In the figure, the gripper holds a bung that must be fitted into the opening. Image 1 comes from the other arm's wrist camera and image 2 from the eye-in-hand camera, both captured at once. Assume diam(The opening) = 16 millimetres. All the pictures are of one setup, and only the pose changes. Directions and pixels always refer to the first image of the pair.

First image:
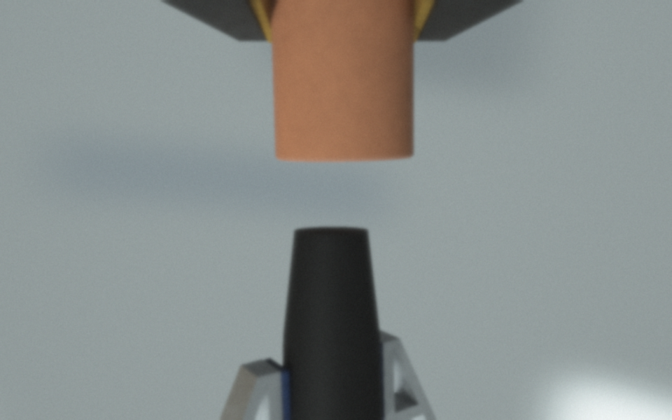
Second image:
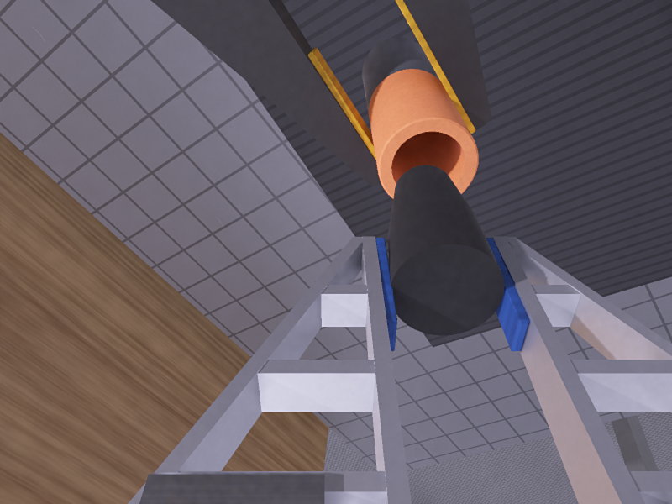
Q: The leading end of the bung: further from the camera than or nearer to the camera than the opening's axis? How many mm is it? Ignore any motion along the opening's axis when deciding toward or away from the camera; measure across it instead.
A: 1.3 mm nearer

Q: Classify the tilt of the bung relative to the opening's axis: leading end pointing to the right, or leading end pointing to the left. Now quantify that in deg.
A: 1 deg right

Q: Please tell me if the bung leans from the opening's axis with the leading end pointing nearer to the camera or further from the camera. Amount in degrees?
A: 4 deg further
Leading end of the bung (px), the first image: [331, 230]
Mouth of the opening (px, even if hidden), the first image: [344, 157]
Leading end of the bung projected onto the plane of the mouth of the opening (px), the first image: [329, 158]
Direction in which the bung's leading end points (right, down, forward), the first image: [0.00, -1.00, -0.07]

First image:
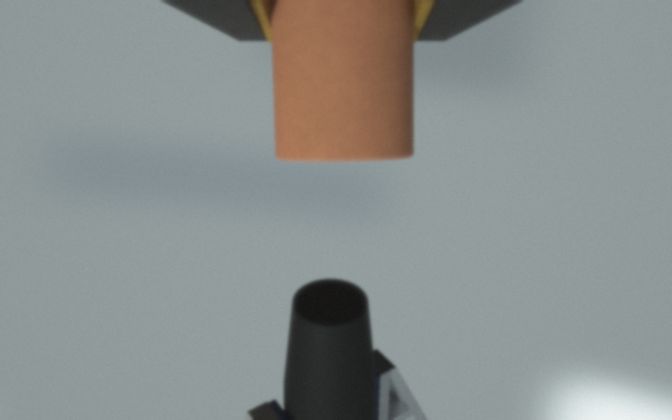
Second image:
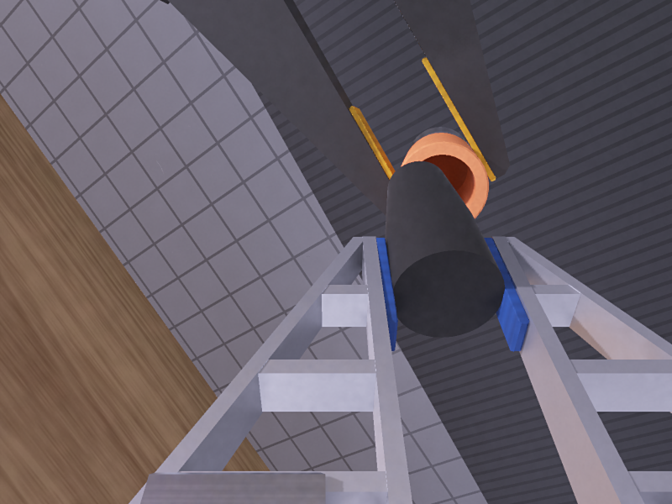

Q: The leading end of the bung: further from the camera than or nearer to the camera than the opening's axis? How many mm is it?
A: 5.7 mm nearer

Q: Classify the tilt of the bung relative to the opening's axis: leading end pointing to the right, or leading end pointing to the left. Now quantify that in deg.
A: 1 deg right

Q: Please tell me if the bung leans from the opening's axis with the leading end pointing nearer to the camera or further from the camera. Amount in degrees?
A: 22 deg nearer
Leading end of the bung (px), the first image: [330, 301]
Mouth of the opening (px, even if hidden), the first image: [344, 157]
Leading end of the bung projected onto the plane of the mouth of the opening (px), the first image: [327, 159]
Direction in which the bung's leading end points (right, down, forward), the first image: [0.01, -0.87, -0.49]

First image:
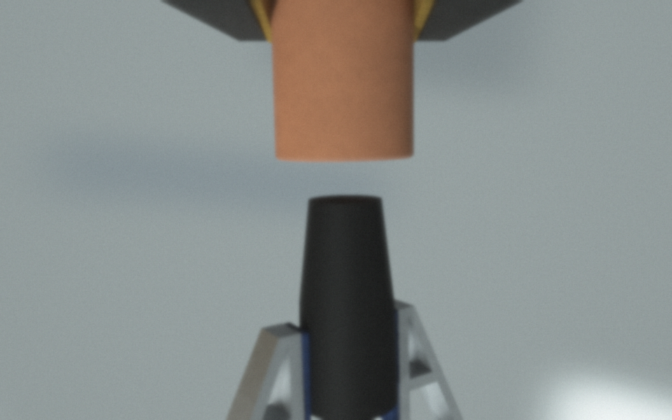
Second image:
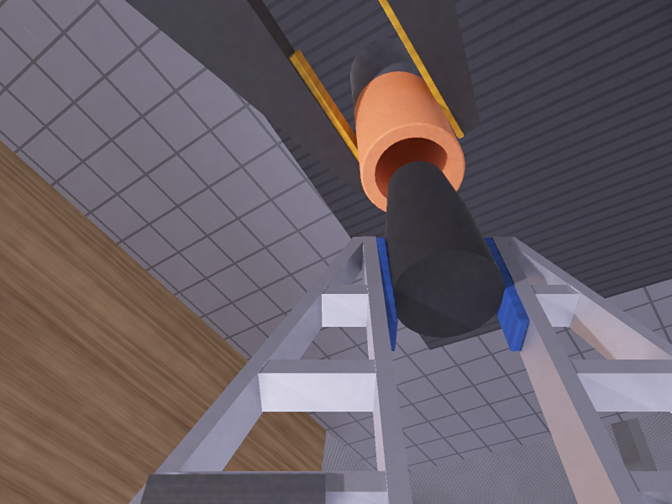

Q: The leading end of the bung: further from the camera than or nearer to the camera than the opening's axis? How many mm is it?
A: 0.0 mm

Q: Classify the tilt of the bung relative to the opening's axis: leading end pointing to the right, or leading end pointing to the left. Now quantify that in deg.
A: 0 deg

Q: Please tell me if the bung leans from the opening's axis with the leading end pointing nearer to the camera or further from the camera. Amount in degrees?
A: 0 deg
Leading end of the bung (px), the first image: [345, 199]
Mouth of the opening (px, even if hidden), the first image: [344, 157]
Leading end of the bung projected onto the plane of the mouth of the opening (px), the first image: [344, 157]
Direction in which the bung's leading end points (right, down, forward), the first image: [-0.02, -0.99, -0.14]

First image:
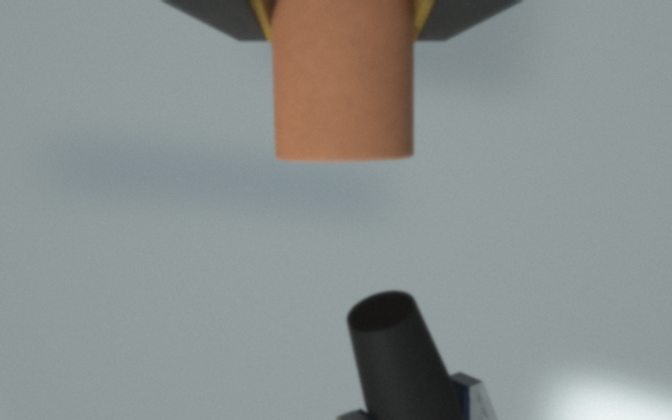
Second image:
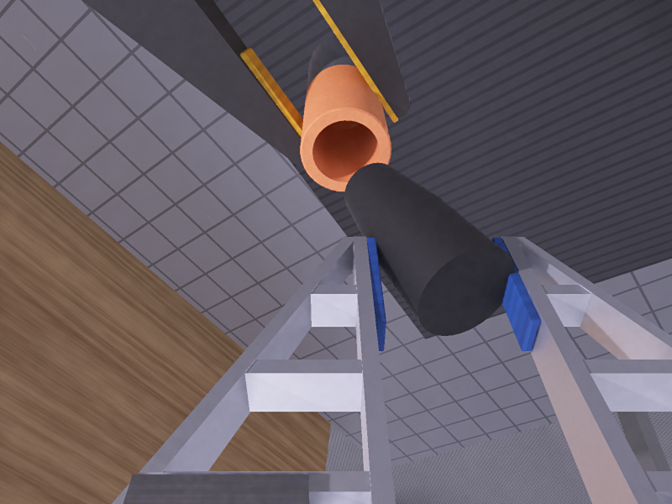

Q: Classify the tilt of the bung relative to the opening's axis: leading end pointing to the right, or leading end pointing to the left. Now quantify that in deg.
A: 16 deg left

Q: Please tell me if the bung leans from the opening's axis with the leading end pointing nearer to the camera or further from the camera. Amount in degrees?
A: 14 deg nearer
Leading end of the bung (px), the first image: [380, 310]
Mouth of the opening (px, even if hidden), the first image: [344, 157]
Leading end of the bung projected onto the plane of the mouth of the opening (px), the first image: [379, 157]
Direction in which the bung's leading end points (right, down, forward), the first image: [-0.30, -0.89, -0.35]

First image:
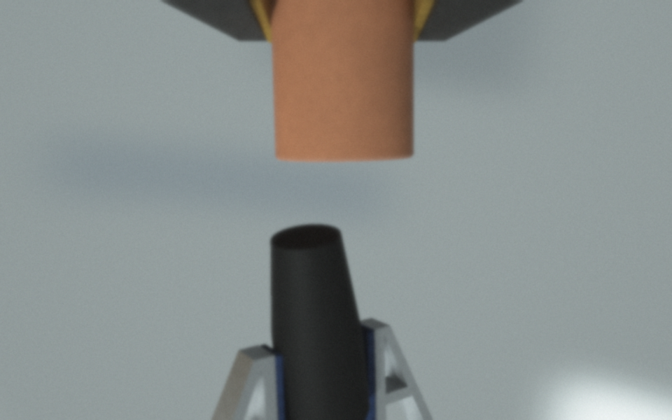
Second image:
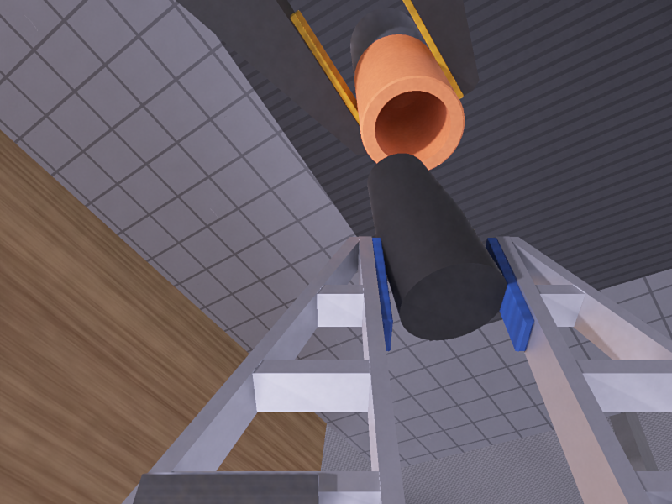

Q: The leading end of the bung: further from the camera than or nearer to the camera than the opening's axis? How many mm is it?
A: 2.2 mm further

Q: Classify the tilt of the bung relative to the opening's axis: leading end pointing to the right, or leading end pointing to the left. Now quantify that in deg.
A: 4 deg left

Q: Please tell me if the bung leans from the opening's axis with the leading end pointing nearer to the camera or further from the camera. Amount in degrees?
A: 10 deg nearer
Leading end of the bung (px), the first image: [305, 236]
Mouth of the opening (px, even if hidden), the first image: [344, 157]
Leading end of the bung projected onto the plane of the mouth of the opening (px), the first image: [303, 157]
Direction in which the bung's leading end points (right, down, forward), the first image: [-0.08, -0.95, -0.31]
